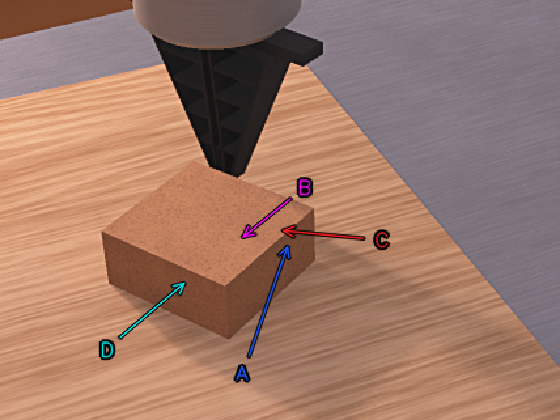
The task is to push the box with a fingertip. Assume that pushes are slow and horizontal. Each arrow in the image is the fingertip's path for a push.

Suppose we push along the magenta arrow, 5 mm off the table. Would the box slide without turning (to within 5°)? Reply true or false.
true
